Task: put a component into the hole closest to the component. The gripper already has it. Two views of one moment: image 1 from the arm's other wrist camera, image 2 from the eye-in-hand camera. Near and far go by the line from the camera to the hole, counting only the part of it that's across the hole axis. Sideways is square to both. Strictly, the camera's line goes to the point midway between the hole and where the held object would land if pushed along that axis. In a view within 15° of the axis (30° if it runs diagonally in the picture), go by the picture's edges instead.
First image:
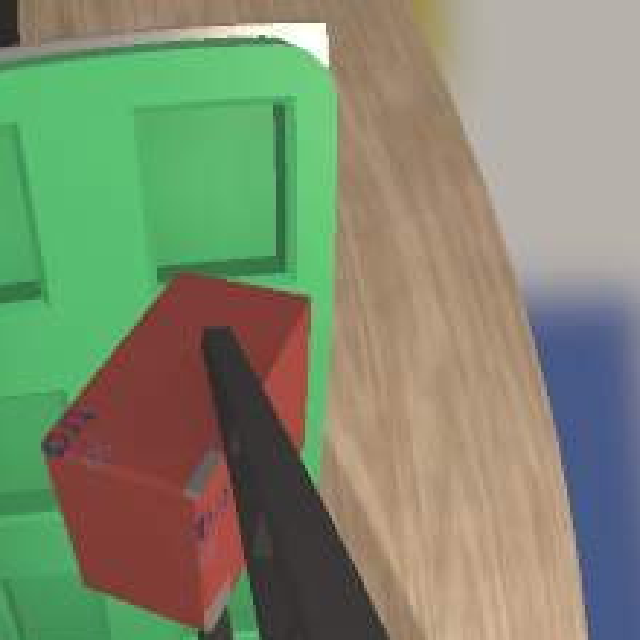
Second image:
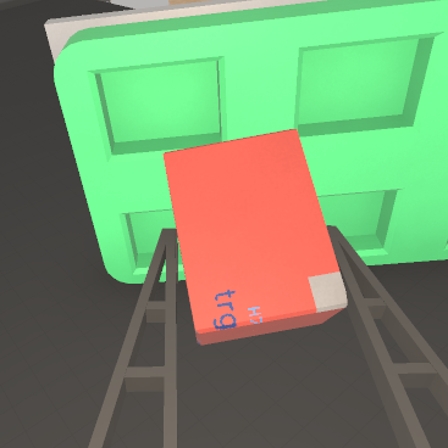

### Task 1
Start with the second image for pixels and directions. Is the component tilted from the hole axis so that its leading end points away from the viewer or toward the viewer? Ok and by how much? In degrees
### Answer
31° toward
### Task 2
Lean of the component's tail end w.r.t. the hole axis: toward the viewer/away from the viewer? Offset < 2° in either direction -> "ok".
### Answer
Away
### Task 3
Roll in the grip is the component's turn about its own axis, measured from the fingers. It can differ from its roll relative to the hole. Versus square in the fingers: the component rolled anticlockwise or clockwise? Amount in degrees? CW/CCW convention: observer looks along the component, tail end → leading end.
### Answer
3° anticlockwise
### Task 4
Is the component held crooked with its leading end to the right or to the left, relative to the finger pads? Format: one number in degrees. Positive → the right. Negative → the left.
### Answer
-9
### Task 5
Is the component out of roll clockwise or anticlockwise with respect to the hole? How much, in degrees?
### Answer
1° anticlockwise
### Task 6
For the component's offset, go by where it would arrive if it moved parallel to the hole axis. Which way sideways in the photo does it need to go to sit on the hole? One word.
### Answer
left
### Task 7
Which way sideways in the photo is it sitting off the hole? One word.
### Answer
right
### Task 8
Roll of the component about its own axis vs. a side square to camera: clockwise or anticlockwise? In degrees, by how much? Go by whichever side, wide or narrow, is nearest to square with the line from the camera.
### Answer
9° clockwise
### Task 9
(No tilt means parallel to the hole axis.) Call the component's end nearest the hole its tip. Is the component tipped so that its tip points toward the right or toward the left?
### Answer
Its tip points toward the left.
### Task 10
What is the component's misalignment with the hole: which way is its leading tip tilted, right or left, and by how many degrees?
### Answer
Left, 7 degrees
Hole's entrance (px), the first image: [220, 199]
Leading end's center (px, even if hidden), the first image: [247, 358]
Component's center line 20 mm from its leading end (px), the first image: [206, 426]
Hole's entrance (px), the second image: [161, 113]
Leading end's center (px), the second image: [227, 162]
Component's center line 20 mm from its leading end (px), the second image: [241, 225]
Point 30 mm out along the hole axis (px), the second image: [159, 155]
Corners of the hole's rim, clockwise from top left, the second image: [93, 76], [218, 62], [222, 147], [111, 158]
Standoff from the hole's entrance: 36 mm
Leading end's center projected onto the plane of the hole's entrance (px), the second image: [217, 110]
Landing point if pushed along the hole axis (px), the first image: [219, 278]
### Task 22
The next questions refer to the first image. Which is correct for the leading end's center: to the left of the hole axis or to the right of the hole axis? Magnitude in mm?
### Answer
7 mm left
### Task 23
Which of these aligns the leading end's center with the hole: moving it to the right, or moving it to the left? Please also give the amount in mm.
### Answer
7 mm right
